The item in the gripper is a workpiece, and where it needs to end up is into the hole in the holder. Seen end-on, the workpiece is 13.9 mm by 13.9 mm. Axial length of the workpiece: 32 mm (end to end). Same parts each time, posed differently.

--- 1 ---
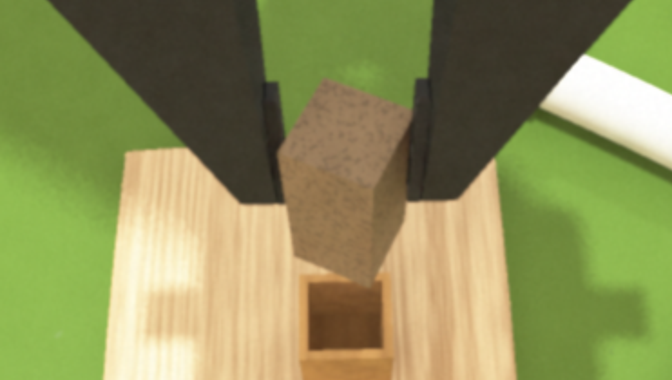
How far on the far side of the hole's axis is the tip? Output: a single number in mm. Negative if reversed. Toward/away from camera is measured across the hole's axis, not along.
4

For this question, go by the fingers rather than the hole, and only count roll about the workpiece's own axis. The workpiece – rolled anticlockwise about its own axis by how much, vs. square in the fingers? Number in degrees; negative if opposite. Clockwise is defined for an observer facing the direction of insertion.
-26.3
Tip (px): [349, 238]
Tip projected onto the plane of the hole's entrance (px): [351, 296]

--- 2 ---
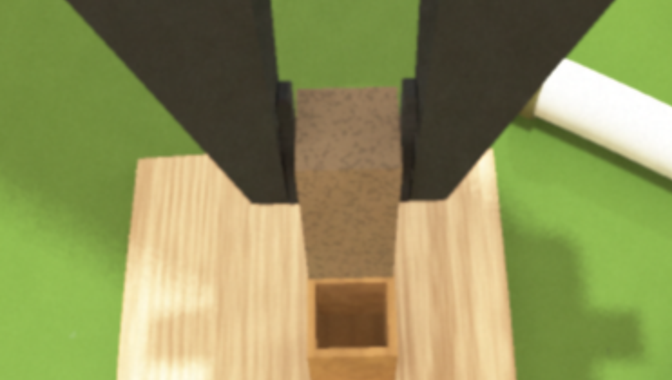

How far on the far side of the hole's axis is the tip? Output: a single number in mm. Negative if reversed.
0

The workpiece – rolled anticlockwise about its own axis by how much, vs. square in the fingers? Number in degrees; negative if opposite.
0.0
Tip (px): [350, 241]
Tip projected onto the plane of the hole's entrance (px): [351, 314]

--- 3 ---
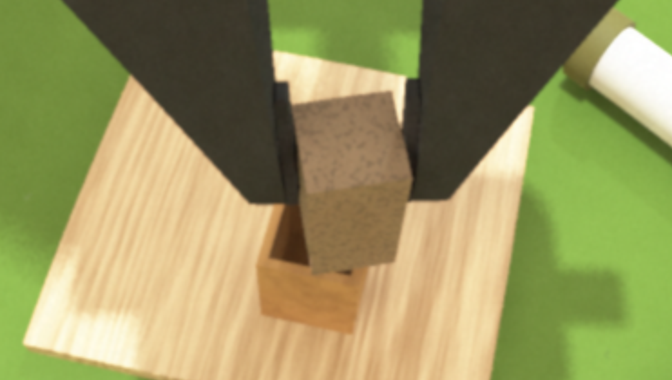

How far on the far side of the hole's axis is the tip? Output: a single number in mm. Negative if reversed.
-1

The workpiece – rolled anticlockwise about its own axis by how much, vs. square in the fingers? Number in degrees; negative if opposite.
8.9
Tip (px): [346, 230]
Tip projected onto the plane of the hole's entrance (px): [345, 238]

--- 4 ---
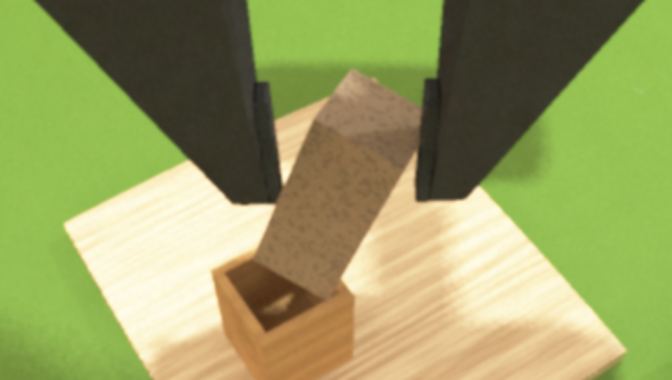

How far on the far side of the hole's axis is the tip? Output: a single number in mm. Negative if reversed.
2

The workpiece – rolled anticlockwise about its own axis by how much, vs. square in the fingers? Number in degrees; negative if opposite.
-23.8
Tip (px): [307, 252]
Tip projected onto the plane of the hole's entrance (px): [308, 269]

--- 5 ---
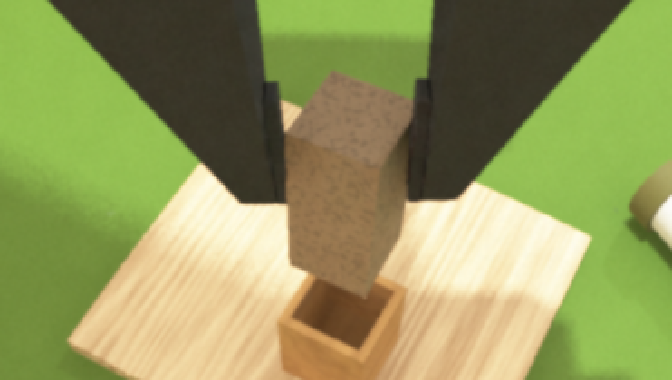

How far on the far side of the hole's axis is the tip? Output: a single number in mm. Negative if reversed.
0

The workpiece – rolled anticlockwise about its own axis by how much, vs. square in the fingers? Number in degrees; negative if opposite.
-27.1
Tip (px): [345, 250]
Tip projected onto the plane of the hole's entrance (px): [342, 304]

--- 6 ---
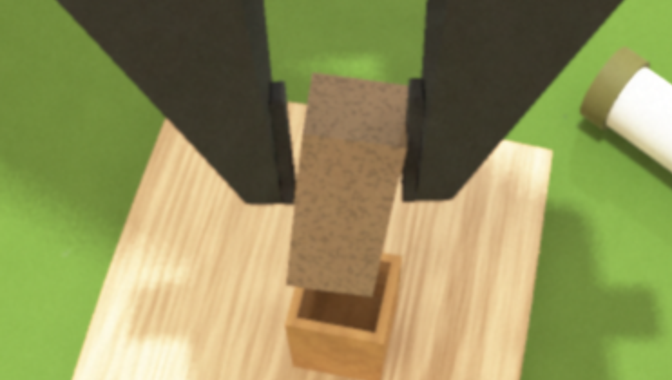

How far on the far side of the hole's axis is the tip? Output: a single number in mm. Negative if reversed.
-1

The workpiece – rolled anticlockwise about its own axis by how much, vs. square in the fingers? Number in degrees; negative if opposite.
-4.8
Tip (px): [332, 258]
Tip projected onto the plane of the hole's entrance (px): [334, 293]

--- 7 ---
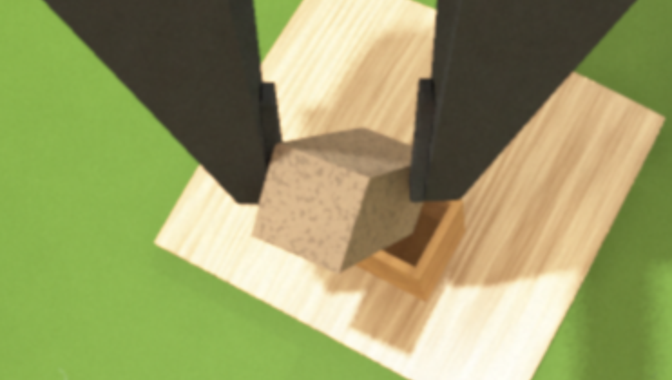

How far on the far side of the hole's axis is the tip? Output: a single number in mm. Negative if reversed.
0

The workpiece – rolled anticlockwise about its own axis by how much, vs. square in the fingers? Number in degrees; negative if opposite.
-19.4
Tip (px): [387, 179]
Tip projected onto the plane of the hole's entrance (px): [400, 219]

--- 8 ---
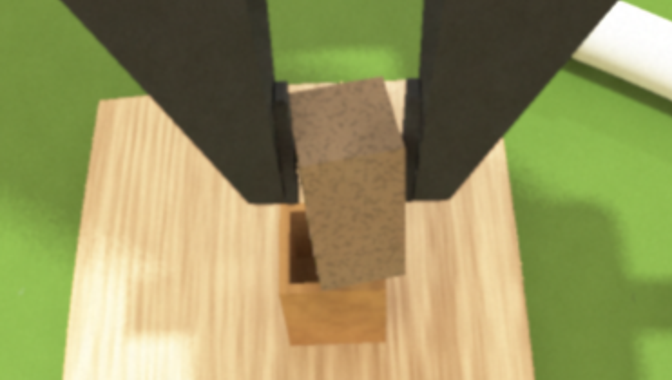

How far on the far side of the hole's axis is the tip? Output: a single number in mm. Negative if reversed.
-2

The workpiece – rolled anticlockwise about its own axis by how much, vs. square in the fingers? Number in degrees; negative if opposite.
9.6
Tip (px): [355, 248]
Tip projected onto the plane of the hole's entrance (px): [356, 251]
